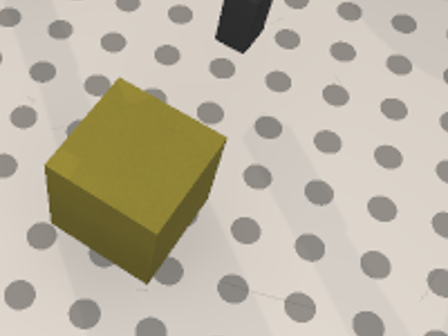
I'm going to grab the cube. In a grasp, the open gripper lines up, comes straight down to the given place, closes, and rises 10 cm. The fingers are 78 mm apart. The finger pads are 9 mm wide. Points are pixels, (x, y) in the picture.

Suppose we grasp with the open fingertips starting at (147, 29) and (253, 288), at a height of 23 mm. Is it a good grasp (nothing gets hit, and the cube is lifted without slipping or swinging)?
No.
